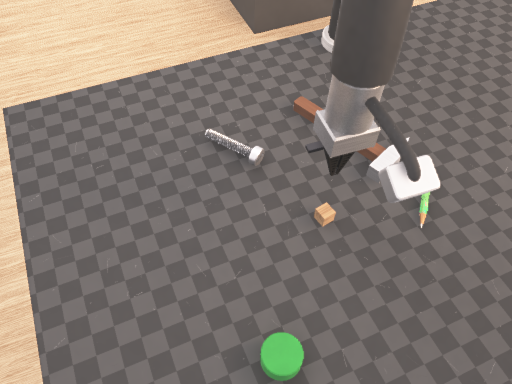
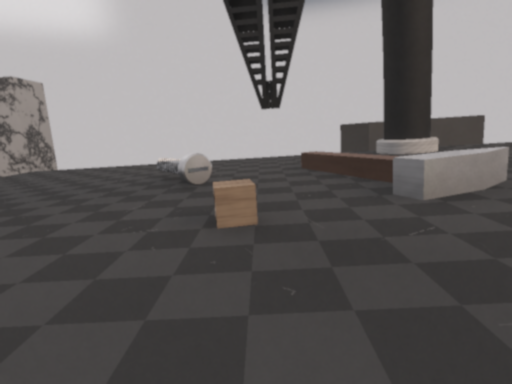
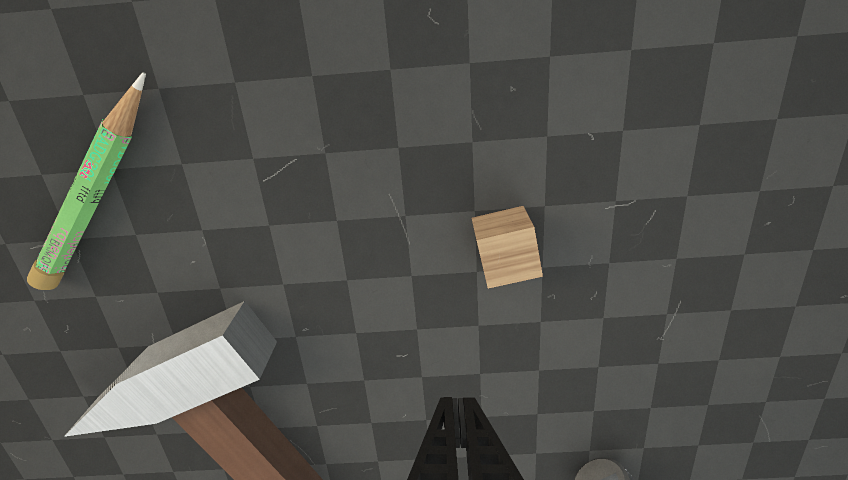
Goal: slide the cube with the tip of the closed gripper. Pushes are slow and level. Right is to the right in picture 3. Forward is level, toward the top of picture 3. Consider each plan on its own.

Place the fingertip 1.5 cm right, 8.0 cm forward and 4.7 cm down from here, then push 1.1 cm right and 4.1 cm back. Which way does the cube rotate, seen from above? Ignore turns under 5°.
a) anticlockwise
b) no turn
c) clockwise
c

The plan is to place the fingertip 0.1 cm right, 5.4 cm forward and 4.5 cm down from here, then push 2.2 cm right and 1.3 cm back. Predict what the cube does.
It slides, and turns clockwise by about 15° (seen from above).

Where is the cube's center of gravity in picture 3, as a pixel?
[505, 246]
